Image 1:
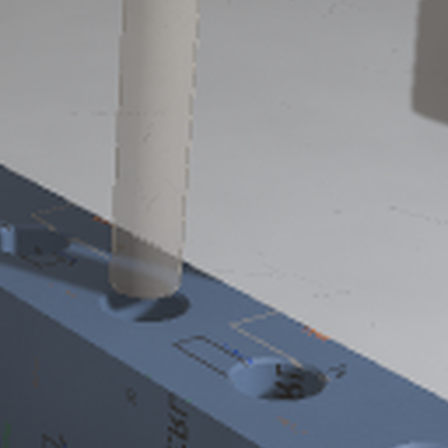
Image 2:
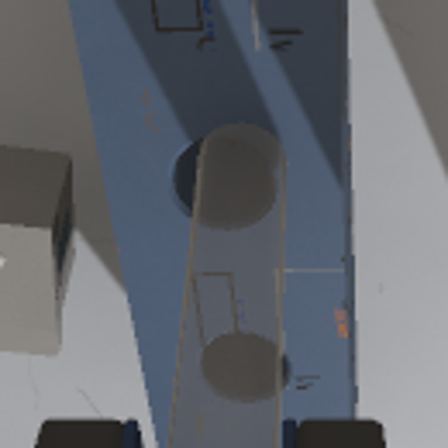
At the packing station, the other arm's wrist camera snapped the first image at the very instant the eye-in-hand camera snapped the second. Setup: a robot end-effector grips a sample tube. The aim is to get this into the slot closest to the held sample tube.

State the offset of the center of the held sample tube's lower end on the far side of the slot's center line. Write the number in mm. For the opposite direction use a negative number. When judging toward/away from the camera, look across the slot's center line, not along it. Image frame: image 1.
5.5
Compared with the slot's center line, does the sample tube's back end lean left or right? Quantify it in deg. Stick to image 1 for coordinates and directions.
1° right
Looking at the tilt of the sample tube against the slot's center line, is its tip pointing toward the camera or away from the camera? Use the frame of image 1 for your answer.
toward
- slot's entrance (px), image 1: [144, 303]
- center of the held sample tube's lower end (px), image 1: [145, 287]
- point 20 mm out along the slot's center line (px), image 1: [150, 184]
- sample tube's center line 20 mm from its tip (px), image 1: [151, 168]
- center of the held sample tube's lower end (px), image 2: [243, 158]
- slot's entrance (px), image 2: [222, 184]
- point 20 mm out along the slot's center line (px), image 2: [209, 277]
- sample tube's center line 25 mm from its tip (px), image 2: [235, 273]
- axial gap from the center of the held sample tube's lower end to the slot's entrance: 0.5 mm
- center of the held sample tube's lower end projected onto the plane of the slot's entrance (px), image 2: [243, 156]
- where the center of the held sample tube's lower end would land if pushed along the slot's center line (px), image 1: [144, 290]
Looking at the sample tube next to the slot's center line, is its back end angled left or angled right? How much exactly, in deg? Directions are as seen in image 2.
2° right
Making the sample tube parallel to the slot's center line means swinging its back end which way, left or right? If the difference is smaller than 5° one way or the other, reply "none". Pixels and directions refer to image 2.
none
